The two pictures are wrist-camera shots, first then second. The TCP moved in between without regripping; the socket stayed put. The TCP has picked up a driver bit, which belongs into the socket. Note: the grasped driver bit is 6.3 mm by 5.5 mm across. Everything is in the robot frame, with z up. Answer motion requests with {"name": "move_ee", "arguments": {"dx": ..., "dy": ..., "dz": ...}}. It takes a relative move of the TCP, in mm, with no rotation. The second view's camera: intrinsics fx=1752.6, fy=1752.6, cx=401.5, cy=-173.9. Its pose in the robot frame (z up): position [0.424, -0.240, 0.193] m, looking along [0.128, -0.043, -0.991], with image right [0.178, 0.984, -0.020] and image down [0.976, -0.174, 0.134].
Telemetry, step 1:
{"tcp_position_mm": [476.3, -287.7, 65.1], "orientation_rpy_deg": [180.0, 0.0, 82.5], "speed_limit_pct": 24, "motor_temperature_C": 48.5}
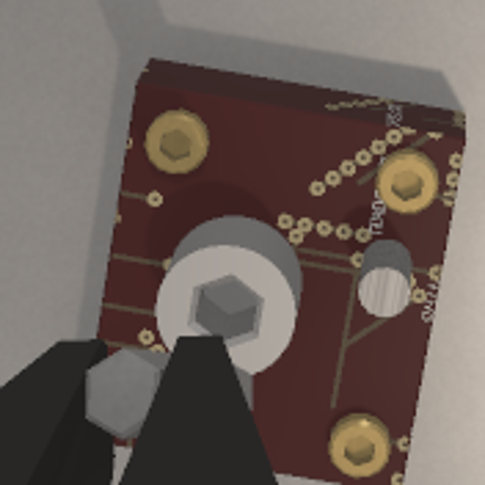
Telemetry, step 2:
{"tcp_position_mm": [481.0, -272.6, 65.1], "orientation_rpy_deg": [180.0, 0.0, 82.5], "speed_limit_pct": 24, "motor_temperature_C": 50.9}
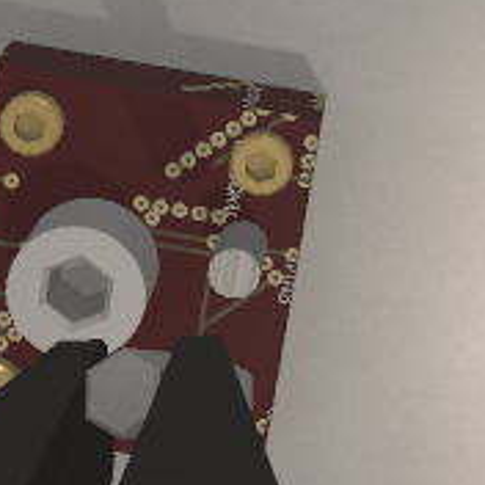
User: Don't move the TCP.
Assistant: {"name": "move_ee", "arguments": {"dx": 0.0, "dy": 0.0, "dz": 0.0}}
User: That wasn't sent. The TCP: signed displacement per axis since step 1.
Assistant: [4.7, 15.1, 0.0]
